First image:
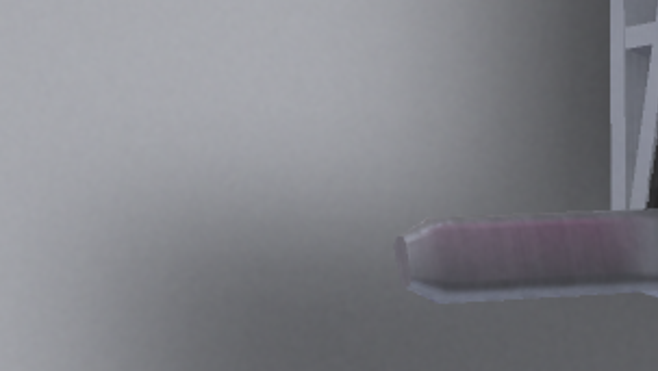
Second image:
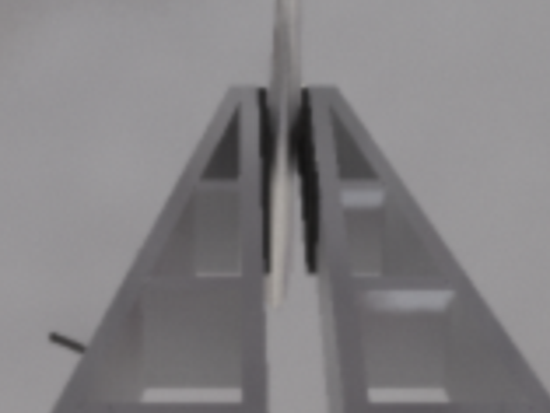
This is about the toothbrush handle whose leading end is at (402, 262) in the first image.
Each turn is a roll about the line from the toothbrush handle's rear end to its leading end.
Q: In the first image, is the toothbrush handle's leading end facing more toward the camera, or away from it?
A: Toward
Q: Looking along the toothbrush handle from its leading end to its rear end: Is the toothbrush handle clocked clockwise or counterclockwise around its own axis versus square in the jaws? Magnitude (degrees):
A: Counterclockwise, 11 degrees
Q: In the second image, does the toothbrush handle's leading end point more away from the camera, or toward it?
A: Away
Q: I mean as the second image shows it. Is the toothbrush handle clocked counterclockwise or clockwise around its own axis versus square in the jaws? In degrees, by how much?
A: Clockwise, 11 degrees
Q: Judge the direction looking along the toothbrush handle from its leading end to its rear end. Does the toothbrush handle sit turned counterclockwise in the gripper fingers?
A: Yes
